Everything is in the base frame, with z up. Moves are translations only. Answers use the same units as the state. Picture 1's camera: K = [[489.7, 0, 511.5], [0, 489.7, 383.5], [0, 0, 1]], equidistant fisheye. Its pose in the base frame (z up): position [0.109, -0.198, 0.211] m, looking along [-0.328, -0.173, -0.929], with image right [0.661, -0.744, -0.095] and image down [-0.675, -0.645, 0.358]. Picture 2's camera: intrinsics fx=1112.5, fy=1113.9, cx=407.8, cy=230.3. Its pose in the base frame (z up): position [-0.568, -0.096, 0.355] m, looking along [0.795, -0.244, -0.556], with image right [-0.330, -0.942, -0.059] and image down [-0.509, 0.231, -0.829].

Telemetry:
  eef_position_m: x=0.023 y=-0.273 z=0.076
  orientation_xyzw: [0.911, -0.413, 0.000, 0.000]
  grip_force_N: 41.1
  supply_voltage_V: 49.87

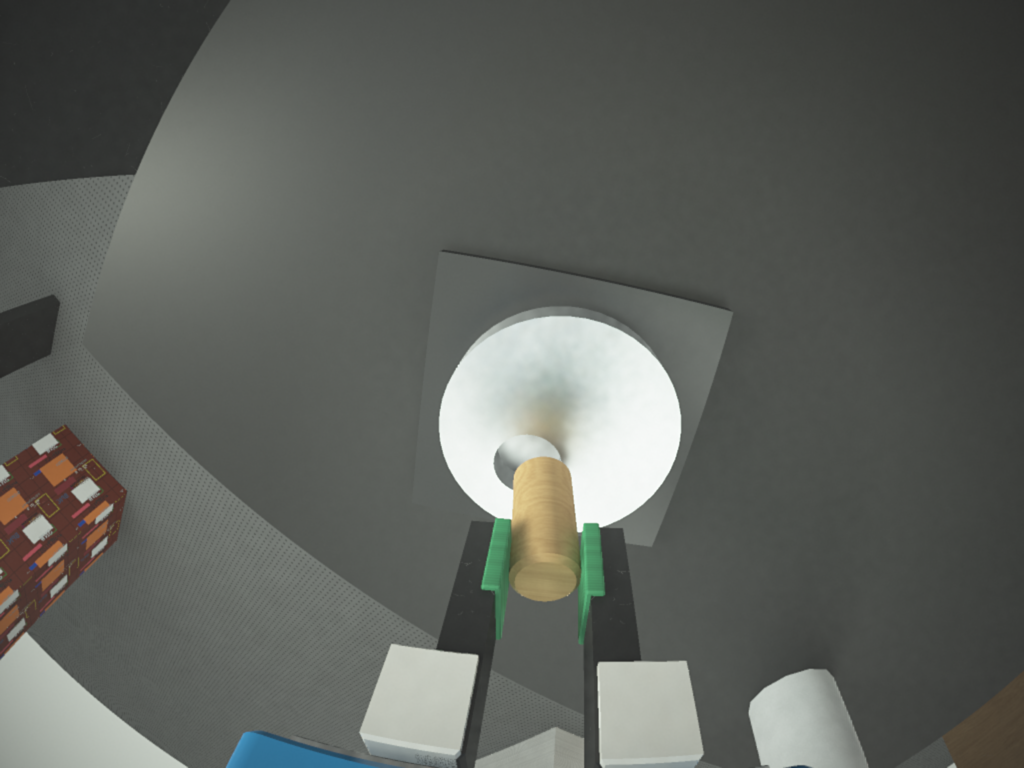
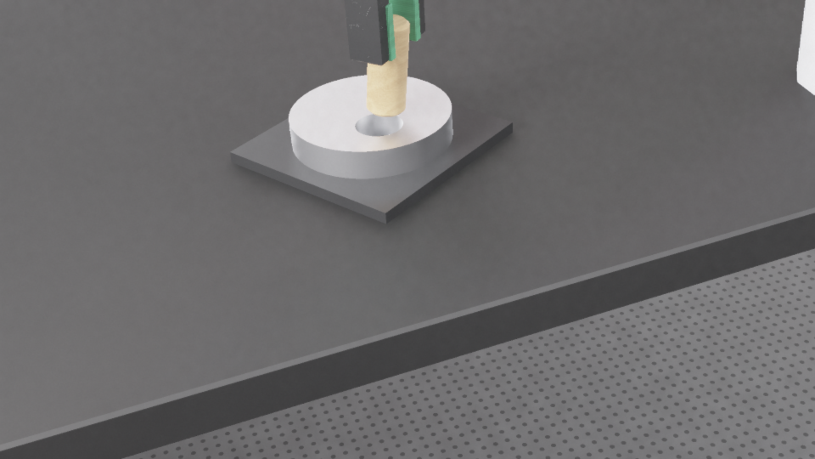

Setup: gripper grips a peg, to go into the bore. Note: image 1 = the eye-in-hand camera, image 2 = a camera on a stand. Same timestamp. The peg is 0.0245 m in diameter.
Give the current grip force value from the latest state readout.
41.1 N
